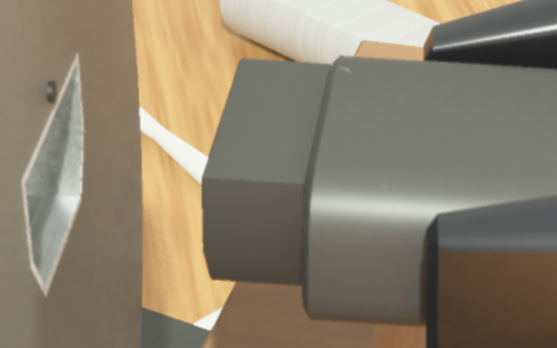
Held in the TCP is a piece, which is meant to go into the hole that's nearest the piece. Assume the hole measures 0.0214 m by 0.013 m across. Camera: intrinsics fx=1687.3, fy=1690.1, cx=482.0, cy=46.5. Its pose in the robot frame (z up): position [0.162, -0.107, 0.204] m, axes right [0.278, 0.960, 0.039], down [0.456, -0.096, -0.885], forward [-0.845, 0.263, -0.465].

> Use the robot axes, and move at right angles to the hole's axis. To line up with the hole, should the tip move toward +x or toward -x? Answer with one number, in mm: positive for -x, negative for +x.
0.3

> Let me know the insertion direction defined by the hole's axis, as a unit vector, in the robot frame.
[-0.27, -0.96, 0.00]

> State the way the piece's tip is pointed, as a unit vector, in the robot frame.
[-0.30, -0.95, 0.02]

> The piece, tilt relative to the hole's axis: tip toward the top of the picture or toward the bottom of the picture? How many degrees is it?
Up, 2 degrees

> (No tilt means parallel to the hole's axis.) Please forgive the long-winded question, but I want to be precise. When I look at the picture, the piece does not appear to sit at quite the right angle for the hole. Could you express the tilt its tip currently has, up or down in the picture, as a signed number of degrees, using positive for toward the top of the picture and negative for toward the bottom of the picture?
+2°

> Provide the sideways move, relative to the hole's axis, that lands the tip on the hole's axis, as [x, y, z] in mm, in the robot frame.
[-0.3, 0.1, -1.4]

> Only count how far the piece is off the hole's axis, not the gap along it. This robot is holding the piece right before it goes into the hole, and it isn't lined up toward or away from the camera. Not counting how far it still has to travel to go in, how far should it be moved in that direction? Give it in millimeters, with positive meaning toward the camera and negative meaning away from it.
-1.0 mm

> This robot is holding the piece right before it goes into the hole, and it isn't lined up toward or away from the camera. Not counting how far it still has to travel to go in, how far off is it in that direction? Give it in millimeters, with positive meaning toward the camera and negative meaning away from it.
+1.0 mm

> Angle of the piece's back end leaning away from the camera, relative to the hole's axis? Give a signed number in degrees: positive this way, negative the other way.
-1

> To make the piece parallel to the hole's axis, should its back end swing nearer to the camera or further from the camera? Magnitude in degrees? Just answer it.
Further, 1 degree

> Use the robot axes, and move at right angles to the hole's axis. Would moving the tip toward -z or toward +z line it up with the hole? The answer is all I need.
-z
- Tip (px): (221, 174)
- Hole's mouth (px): (57, 181)
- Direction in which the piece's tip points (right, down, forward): [-1.00, -0.07, -0.01]
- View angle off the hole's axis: 78 degrees
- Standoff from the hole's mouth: 15.0 mm
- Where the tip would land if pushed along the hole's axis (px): (55, 169)
